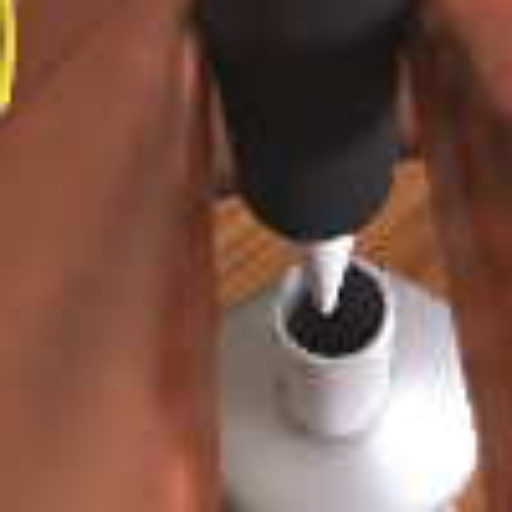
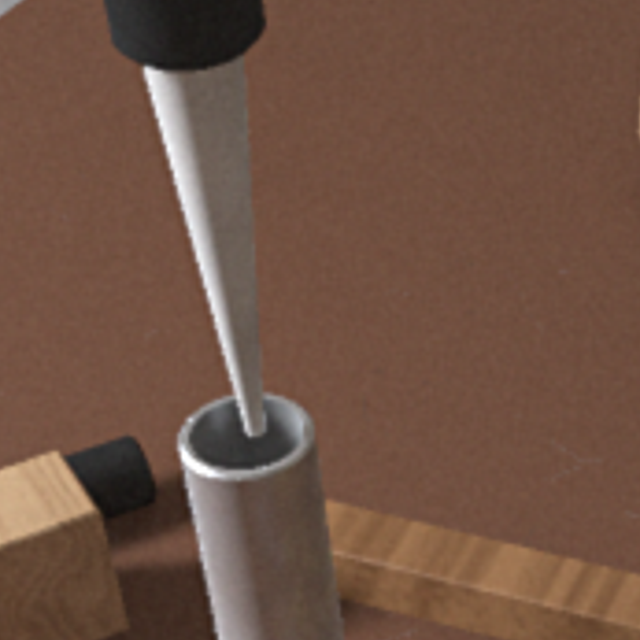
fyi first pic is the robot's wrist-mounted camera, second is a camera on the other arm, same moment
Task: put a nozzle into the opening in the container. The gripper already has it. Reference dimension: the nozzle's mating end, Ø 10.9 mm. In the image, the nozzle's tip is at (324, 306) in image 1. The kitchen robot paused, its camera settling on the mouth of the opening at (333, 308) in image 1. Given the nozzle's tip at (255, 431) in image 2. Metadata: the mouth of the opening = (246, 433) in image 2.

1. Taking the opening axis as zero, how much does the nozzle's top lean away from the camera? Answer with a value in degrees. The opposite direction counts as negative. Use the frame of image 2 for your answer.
0.0
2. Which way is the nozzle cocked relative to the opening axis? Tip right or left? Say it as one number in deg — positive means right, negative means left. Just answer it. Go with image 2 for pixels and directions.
0.0
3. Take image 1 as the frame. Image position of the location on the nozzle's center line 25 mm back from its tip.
(320, 249)
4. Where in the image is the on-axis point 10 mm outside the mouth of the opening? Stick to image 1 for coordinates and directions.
(332, 287)
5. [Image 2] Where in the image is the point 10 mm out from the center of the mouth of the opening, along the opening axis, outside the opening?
(234, 365)
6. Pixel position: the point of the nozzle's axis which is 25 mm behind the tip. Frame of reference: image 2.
(225, 252)
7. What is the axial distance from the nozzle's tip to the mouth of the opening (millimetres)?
0.2
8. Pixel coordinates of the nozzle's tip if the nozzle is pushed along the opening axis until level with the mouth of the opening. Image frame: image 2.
(255, 432)
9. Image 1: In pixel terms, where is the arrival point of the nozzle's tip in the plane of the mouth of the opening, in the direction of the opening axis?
(324, 306)
